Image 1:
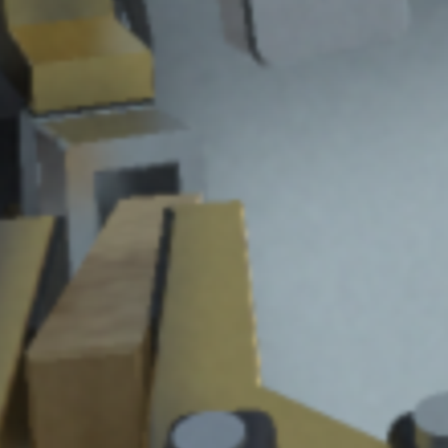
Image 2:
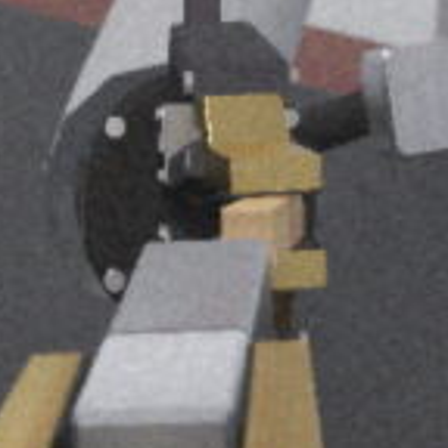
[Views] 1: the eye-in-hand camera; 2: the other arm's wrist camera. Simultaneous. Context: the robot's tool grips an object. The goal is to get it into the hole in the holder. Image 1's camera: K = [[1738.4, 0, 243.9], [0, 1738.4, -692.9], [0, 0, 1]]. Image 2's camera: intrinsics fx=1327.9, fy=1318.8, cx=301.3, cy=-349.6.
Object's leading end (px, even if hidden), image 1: (163, 239)
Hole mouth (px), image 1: (139, 214)
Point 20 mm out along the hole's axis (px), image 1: (176, 244)
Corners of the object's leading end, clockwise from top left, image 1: (126, 203), (196, 197), (202, 276), (130, 282)
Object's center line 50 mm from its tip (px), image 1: (100, 383)
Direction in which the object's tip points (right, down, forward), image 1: [0.05, 0.30, 0.95]
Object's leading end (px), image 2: (248, 238)
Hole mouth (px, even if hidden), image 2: (209, 304)
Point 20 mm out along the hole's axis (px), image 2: (227, 241)
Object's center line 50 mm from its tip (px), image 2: (278, 215)
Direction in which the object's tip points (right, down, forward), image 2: [-0.07, -0.33, -0.94]
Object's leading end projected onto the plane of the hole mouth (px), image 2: (226, 326)
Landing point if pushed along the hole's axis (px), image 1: (114, 197)

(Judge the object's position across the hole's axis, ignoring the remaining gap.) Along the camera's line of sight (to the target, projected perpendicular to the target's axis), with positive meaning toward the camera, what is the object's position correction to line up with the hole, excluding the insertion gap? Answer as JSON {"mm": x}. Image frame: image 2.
{"mm": 2.1}

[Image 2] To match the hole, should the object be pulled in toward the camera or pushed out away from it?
Pulled in

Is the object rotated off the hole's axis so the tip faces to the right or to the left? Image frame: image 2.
Left

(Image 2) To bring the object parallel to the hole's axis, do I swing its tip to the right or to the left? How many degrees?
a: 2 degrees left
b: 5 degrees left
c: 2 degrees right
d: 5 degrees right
d

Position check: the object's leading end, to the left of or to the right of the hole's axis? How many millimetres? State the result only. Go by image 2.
Right, 2.9 mm

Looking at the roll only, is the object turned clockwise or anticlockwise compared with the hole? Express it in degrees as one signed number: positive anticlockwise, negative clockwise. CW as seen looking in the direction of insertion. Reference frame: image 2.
0

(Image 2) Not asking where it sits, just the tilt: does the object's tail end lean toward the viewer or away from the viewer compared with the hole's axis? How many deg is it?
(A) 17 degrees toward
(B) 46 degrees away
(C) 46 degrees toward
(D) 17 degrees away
D

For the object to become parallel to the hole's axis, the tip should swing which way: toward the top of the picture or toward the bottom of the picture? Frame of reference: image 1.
Down

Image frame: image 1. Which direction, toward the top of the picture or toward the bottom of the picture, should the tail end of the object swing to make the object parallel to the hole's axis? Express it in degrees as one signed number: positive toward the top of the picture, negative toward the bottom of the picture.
2

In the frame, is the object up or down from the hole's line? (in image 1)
It's up from the line in the frame.
